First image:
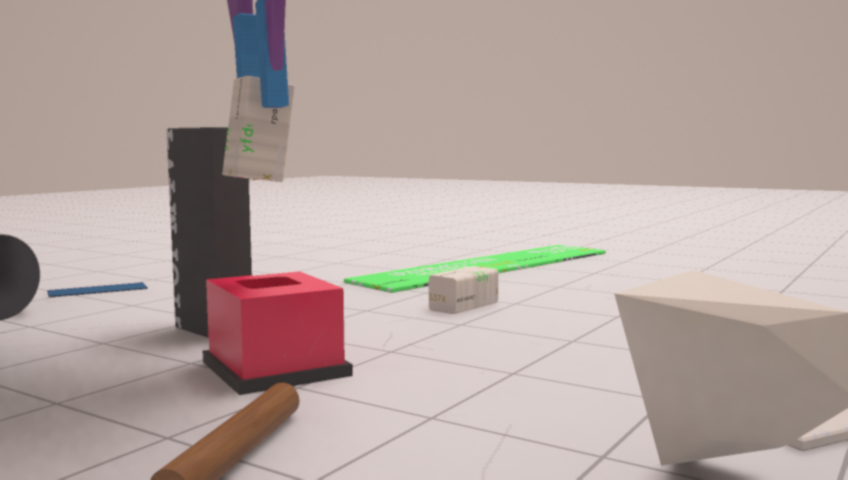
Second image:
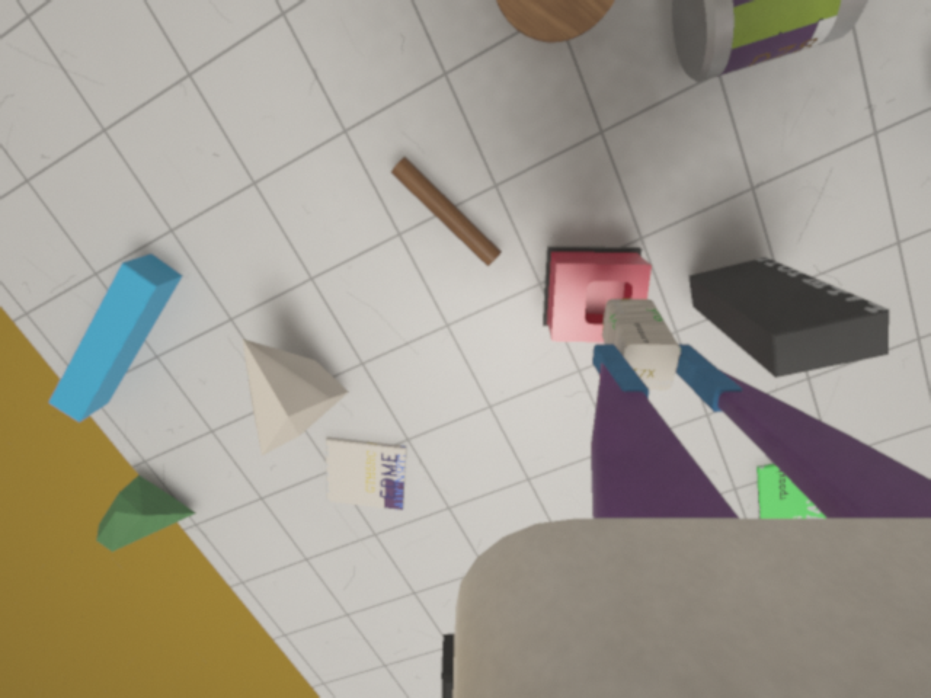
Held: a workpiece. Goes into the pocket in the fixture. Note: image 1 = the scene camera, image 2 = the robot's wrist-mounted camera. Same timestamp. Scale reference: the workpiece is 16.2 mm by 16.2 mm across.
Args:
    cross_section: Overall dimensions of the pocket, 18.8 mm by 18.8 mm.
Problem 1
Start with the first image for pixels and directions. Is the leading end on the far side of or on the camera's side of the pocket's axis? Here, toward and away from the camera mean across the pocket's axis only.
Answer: camera's side
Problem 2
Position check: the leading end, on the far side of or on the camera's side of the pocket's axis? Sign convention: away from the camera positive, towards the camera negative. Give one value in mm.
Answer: -1.7
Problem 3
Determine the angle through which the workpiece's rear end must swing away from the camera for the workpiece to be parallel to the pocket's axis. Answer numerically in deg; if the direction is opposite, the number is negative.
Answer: -3.5
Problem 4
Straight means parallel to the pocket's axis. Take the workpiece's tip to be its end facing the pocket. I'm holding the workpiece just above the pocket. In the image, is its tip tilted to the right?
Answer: No
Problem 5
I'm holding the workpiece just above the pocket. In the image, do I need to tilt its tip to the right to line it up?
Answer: Yes
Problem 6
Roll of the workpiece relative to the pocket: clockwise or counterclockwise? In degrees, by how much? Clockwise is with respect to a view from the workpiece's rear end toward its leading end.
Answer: 0.0°
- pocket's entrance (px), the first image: (268, 282)
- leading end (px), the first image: (252, 178)
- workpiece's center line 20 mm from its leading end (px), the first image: (260, 117)
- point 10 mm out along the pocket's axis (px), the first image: (267, 252)
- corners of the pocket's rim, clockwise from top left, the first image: (232, 280), (285, 275), (305, 284), (249, 289)
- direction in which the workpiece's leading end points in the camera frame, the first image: [-0.13, 0.99, 0.04]
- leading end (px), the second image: (627, 319)
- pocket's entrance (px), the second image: (608, 303)
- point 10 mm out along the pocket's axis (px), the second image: (613, 310)
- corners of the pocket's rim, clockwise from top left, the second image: (587, 281), (634, 282), (628, 325), (583, 324)
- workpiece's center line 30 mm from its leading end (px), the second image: (647, 365)
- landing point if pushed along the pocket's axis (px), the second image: (608, 293)
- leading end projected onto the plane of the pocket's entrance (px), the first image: (255, 283)
